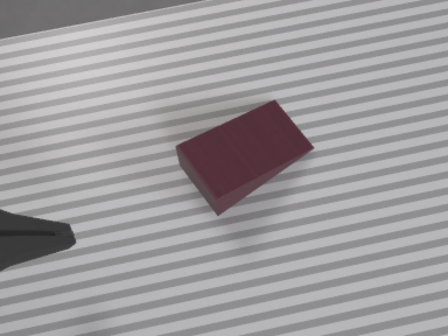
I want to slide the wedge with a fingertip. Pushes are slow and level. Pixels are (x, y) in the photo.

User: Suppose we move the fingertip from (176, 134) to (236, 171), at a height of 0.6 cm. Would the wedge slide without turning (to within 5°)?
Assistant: No.
